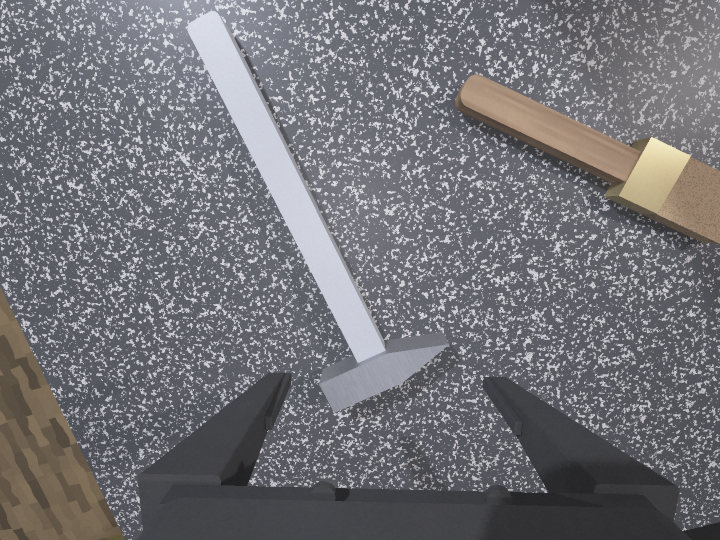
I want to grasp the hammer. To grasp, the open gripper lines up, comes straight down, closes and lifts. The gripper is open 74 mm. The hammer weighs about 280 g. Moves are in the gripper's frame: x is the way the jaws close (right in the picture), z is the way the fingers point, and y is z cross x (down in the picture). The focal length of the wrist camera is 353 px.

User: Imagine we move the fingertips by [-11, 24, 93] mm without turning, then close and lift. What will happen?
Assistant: A finger hits the hammer on the way in.
